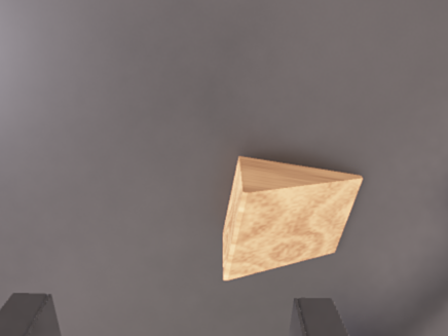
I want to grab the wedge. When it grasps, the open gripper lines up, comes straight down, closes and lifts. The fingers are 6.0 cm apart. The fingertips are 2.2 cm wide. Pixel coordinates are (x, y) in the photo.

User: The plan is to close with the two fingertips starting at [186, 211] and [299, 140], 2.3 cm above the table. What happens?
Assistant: It slips out as the fingers close.
